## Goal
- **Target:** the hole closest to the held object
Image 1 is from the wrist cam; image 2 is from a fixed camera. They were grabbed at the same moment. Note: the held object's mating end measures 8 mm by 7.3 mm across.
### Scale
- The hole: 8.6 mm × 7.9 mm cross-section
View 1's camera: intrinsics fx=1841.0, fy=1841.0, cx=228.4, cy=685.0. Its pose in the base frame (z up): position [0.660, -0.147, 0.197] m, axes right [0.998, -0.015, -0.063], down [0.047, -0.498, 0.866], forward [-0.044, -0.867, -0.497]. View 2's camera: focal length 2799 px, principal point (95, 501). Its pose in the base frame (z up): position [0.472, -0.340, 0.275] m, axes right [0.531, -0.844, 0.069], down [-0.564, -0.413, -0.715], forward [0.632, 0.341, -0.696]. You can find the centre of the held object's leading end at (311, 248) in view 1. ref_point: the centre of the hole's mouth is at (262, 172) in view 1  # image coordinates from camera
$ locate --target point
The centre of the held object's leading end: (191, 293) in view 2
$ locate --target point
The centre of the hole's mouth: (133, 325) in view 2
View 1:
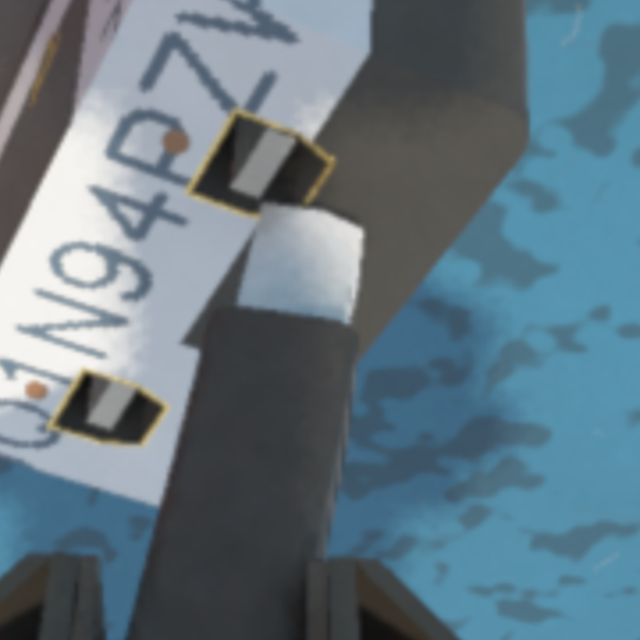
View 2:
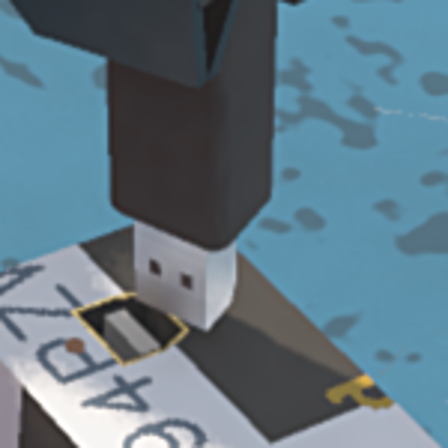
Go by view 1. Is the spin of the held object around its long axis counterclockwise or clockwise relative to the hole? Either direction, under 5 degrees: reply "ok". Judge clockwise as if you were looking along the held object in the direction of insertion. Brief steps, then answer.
Across its tip, its midline runs from (261, 241) to (360, 255)
Matched to the hole, that would run from (266, 227) to (355, 269)
So it's rolled about 24° counterclockwise
So: counterclockwise
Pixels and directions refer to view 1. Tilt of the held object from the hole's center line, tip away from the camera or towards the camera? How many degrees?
away, 2 degrees
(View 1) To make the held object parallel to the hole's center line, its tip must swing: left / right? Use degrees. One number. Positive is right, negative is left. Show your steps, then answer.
Tip at (311, 248)
30 mm back along its center line: (235, 579)
If it were straight, that would be at (292, 594)
The difference has a component of 57.8 px left
At about 15.44 px/mm, that's 57.8 / 15.44 = 3.7 mm
Its rear end leans asin(3.7 / 30) = 7° that way, so its tip points right
So: -7
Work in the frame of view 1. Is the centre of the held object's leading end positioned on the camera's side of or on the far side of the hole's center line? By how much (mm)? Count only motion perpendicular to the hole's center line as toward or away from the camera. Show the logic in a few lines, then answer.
View 1: tip at (311, 248), hole at (262, 172)
View 2: tip at (191, 293), hole at (133, 325)
Let g be the gap along the axis, d the offset away from view 1's camera, and s the offset to the right in view 1
s ≈ 3.9 mm
In view 1 it looks 5.1 mm out along the axis: 0.7 g + 0.71 d - 0.01 s = 5.1
In view 2 it looks 3.6 mm out along the axis: 0.76 g - 0.32 d + 0.56 s = 3.6
Solving: g = 3.5 mm, d = 3.8 mm
So: far side, 3.8 mm
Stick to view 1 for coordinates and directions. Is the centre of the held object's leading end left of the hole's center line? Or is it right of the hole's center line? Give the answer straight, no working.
right
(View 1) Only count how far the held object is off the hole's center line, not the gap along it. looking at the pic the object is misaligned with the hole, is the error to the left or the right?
to the right
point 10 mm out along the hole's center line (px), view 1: (254, 276)
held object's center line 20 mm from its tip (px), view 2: (191, 138)
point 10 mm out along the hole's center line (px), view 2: (141, 245)
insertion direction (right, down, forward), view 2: [-0.07, 0.71, 0.70]
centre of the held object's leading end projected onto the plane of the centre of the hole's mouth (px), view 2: (187, 321)
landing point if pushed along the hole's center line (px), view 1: (312, 213)
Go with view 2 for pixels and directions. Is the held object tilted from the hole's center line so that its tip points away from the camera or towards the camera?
away
